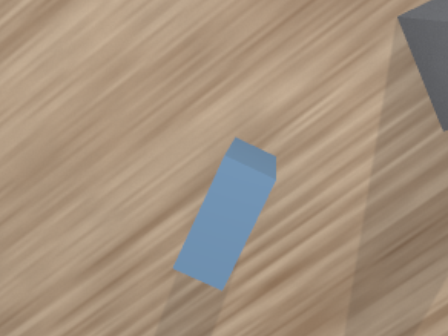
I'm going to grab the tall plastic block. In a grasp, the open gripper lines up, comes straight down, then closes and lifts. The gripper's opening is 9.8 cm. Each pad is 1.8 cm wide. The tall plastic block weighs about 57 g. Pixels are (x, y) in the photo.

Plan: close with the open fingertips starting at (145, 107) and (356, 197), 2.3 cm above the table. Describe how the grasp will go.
It's held firmly, and lifts cleanly.
